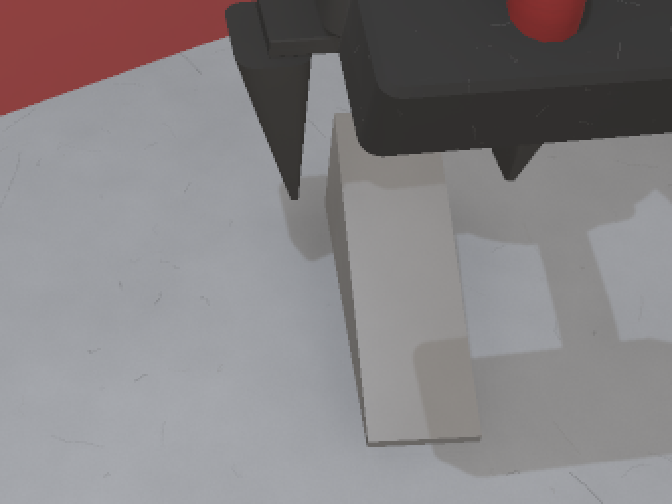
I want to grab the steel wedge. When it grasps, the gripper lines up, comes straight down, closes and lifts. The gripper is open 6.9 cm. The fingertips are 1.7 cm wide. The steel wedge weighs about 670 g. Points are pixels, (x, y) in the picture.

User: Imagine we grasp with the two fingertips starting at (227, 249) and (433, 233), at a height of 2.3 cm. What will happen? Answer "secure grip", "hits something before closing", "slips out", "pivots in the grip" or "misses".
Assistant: hits something before closing
